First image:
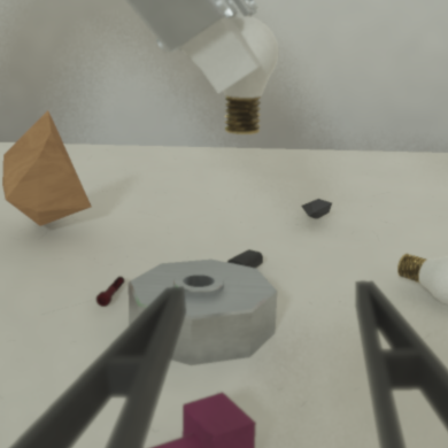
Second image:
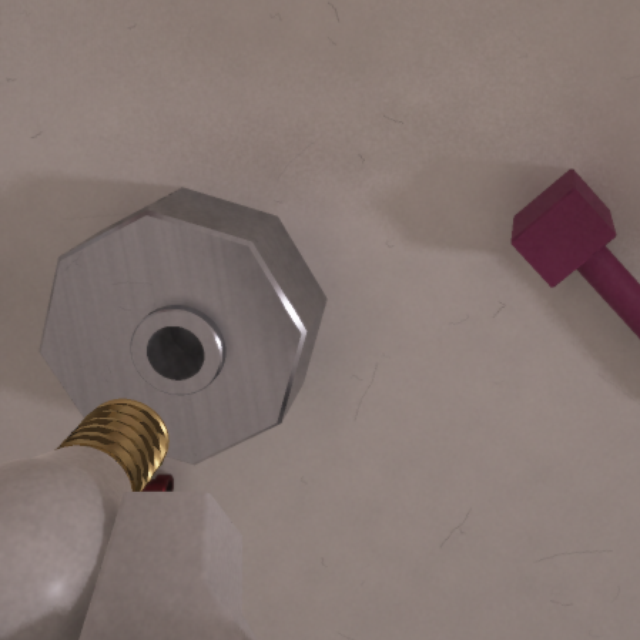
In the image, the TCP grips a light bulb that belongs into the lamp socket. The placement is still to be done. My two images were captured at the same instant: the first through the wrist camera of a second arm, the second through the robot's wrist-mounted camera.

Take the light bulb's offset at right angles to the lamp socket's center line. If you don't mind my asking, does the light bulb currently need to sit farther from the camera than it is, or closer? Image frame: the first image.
farther
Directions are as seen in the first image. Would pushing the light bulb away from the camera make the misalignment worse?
No
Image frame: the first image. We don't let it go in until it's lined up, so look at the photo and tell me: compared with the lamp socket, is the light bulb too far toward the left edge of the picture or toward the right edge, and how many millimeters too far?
Toward the right edge, 14.3 mm
